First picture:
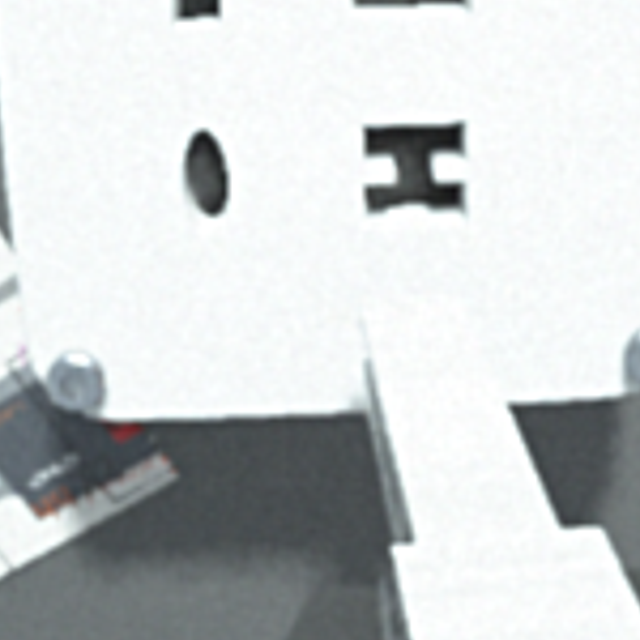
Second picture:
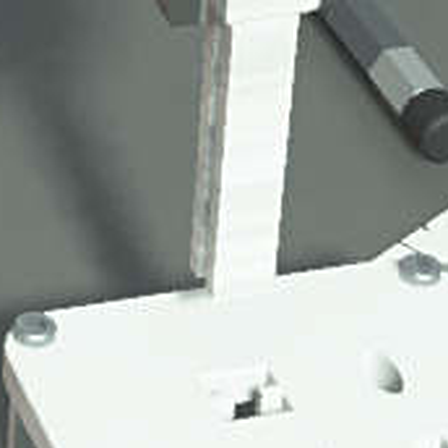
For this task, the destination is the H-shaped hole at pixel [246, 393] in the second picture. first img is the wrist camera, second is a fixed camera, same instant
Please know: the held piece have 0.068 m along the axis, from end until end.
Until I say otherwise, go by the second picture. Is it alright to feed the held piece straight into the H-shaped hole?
Not yet. Tilt the held piece's tail end 2° right, pivoting on its tip. Shift the held piece 4.5 mm right and 13.4 mm toward the camera. Then slide it straight in.
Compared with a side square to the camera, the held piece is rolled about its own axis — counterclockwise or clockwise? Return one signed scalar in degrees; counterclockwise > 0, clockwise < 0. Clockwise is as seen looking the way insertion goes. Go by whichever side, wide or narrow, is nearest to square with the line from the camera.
+24
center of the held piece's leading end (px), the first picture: (409, 340)
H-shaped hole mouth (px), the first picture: (415, 175)
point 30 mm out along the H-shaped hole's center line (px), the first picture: (446, 274)
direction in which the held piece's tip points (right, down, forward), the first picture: [-0.12, -0.27, 0.95]
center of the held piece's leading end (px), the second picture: (231, 278)
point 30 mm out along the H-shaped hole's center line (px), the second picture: (269, 224)
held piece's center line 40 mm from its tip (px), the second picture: (250, 42)
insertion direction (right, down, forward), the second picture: [-0.02, 0.73, 0.68]
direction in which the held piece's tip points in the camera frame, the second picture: [0.01, 0.73, 0.69]
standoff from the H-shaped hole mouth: 10.9 mm
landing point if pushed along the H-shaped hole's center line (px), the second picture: (223, 336)
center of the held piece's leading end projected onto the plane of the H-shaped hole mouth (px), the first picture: (401, 300)
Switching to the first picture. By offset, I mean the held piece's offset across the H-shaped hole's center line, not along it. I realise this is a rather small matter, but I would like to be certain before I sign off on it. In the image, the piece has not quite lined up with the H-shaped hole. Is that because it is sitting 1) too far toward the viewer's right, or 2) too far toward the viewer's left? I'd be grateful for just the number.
2
